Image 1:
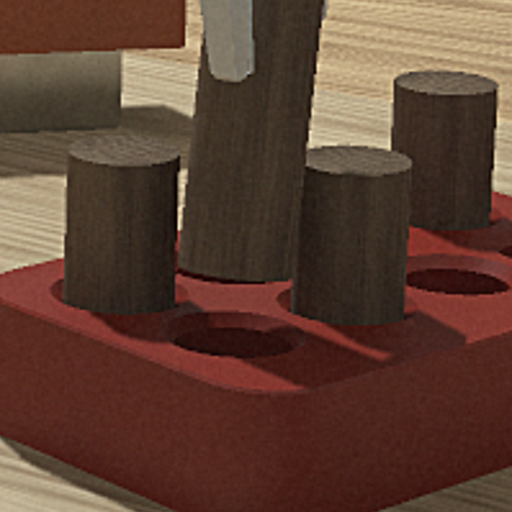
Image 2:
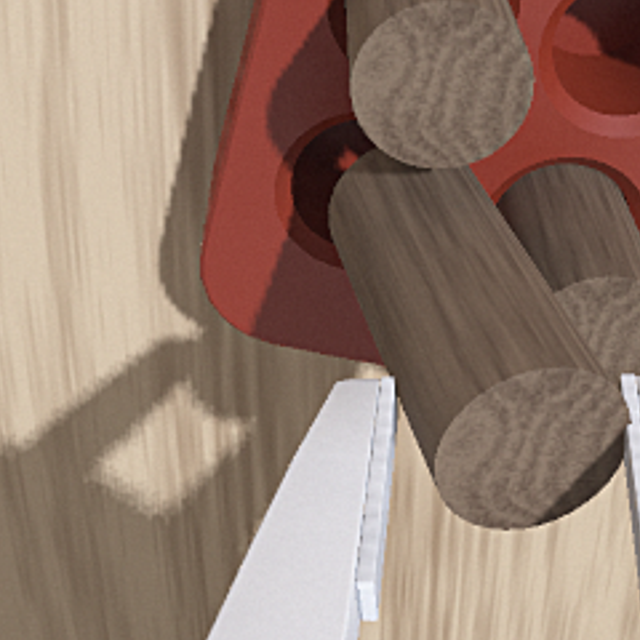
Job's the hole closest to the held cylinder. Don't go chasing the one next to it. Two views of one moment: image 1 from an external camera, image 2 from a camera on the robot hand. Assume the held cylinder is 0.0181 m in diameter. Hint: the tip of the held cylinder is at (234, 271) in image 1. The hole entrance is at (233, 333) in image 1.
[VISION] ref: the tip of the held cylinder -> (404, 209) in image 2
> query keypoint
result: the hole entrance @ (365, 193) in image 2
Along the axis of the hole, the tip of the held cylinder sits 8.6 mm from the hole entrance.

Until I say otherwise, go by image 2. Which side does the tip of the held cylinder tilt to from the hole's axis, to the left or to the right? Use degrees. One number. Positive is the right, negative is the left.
-10
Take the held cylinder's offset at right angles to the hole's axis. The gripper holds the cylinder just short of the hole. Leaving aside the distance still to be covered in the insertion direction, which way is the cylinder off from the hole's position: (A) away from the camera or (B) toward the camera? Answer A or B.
B
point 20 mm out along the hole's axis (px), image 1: (238, 210)
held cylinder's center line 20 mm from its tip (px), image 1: (248, 145)
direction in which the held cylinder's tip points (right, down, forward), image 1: [-0.10, 0.99, 0.07]
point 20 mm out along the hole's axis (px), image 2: (372, 282)
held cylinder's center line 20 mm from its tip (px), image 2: (452, 299)
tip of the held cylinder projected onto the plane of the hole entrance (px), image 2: (400, 174)
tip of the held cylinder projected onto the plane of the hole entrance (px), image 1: (232, 323)
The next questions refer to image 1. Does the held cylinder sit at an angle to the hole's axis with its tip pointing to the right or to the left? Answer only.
left
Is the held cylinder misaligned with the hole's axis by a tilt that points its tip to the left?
yes
